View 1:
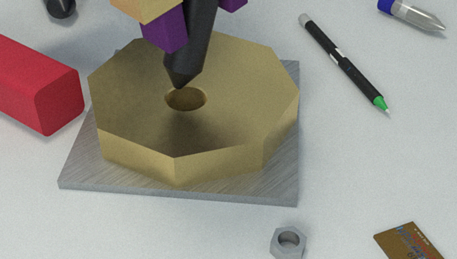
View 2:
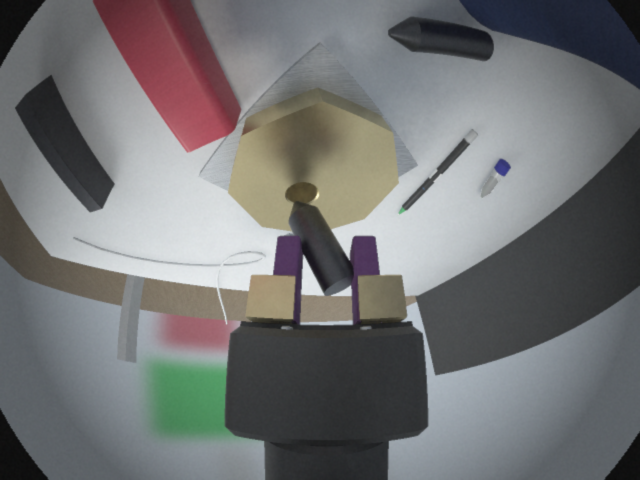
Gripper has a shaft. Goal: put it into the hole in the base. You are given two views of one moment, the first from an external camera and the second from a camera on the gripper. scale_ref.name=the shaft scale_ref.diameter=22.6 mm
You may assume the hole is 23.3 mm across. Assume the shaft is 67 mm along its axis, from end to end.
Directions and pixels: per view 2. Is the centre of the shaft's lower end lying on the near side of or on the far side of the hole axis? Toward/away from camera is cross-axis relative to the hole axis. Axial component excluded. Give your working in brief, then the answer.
View 2: leading end at x=296, y=203, hole at x=302, y=194
View 1: leading end at x=177, y=87, hole at x=186, y=97
Let g be the gap along the axis, d the offset away from view 2's camera, and s the offset to the right in view 2
s ≈ -4.7 mm
In view 2 it looks 5.8 mm out along the axis: 0.73 g + 0.68 d + 0.01 s = 5.8
In view 1 it looks 6.0 mm out along the axis: 0.79 g - 0.49 d + 0.37 s = 6.0
Solving: g = 9.1 mm, d = -1.2 mm
=> near side
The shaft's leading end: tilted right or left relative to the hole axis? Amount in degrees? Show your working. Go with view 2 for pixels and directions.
Leading end at x=296, y=203
50 mm back along its center line: x=328, y=262
If it were straight, that would be at x=303, y=268
The difference has a component of 26.4 px right
At about 1.7 px/mm, that's 26.4 / 1.7 = 15.5 mm
Its back end leans asin(15.5 / 50) = 18° that way, so its leading end points left
=> 18° left
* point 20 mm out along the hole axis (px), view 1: x=184, y=68
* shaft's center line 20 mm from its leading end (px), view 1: x=185, y=54
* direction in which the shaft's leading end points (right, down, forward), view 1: [-0.24, 0.85, 0.47]
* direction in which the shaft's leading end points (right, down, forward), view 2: [-0.45, -0.77, 0.46]
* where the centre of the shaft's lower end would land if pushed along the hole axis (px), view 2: x=295, y=194
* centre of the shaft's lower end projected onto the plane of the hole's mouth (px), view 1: x=178, y=100
